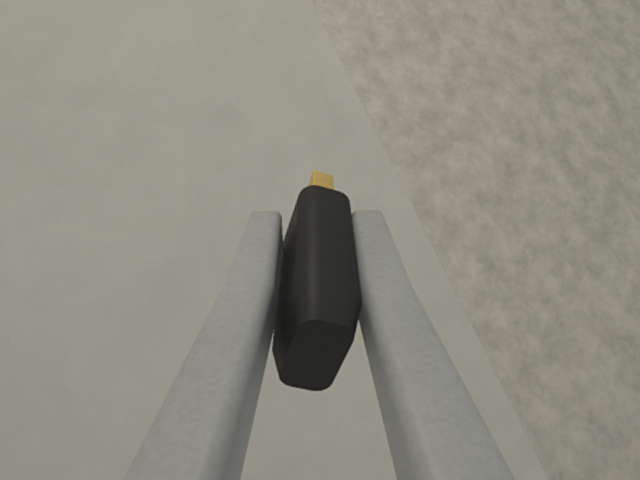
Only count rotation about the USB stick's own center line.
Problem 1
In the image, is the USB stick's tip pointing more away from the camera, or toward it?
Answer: Away

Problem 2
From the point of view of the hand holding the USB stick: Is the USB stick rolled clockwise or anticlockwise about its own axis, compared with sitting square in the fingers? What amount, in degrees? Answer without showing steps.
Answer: 17.7° clockwise

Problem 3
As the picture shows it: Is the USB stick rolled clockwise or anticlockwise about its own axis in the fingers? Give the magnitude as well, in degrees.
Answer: 17.7° clockwise
